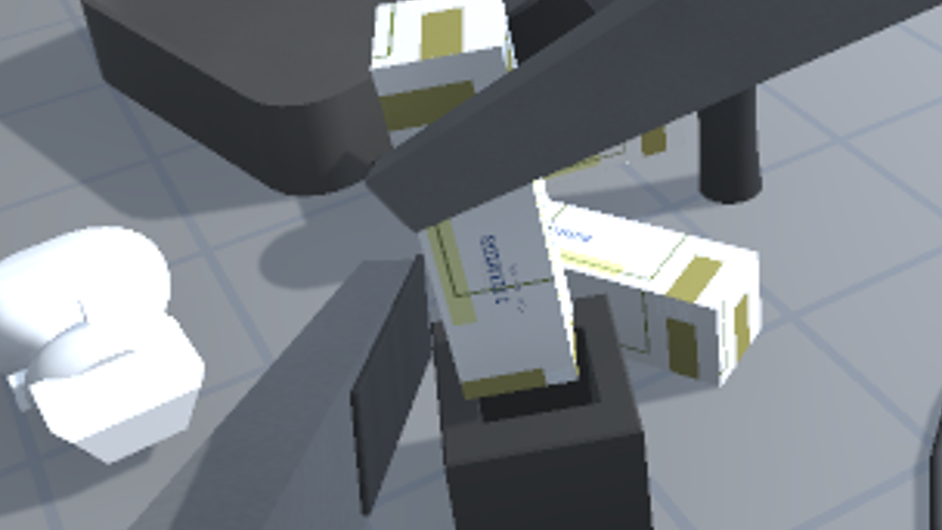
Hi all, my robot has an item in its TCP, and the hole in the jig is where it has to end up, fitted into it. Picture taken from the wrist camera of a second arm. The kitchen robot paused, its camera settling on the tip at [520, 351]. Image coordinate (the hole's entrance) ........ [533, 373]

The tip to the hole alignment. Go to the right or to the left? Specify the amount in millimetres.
2 mm right
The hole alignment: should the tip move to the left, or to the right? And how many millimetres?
2 mm right
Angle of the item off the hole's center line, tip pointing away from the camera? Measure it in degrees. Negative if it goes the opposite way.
+1
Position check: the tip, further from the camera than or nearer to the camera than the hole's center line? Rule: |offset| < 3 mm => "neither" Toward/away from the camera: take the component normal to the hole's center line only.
neither
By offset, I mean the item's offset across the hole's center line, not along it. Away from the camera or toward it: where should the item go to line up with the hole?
Toward it
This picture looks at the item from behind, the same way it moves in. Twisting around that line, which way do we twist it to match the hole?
Counterclockwise.
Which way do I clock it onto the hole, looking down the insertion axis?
Counterclockwise
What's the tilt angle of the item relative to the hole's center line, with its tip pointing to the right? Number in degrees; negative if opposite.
+5
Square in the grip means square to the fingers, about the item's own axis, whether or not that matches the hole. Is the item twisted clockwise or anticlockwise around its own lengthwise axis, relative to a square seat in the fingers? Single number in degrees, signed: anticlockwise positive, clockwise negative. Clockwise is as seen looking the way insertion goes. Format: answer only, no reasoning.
+19
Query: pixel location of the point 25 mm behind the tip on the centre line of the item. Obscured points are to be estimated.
[491, 238]
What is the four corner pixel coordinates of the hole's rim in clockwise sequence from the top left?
[469, 345], [583, 326], [601, 402], [480, 423]
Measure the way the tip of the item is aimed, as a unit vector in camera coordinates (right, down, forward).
[0.16, 0.84, 0.52]
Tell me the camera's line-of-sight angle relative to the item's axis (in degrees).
49
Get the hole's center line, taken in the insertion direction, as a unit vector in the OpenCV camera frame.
[0.08, 0.87, 0.49]
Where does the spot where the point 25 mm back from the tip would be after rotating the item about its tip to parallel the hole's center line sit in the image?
[503, 234]
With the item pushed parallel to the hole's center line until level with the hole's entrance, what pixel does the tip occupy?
[522, 366]
